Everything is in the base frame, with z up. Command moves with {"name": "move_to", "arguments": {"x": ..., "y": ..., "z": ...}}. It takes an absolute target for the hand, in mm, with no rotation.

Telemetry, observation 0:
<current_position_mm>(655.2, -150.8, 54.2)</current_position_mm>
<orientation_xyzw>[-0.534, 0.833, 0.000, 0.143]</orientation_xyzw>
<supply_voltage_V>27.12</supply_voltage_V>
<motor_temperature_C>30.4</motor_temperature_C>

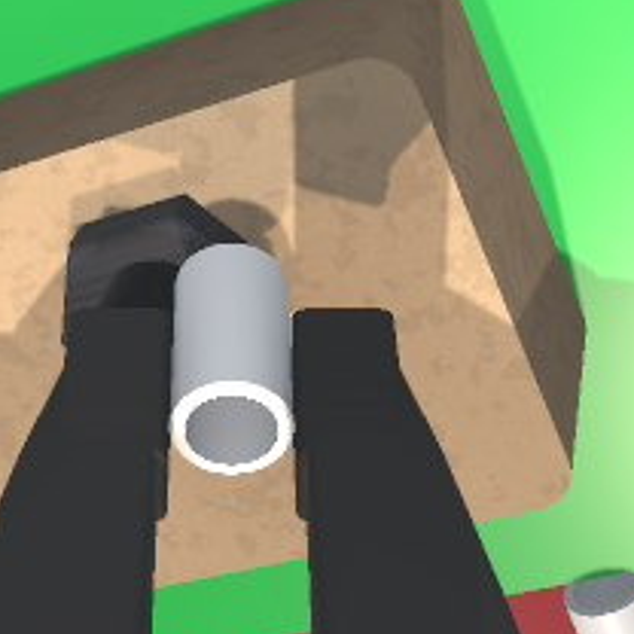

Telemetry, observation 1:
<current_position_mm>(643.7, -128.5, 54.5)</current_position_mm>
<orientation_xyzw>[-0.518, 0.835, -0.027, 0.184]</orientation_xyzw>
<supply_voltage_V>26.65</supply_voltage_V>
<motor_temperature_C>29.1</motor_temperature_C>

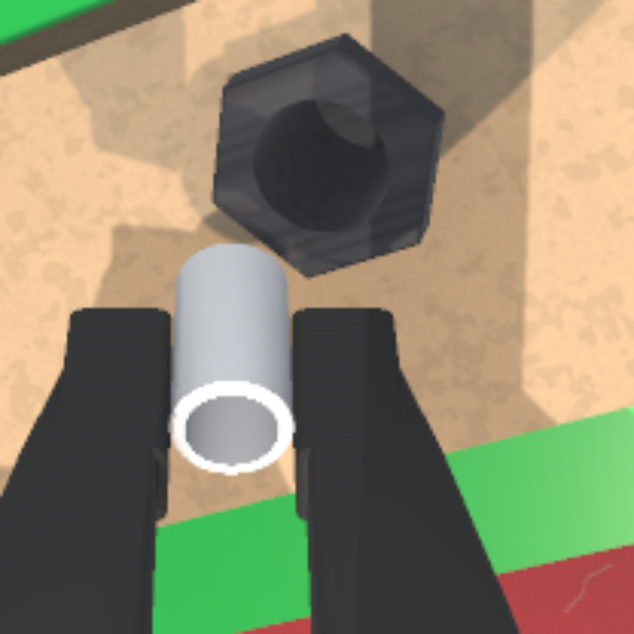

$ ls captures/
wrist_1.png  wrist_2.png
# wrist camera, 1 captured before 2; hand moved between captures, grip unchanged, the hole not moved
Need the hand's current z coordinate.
54.5 mm

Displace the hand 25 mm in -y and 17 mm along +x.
{"name": "move_to", "arguments": {"x": 660.7, "y": -153.5, "z": 54.5}}

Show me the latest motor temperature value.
29.1 C

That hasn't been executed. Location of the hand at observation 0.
(655.2, -150.8, 54.2)
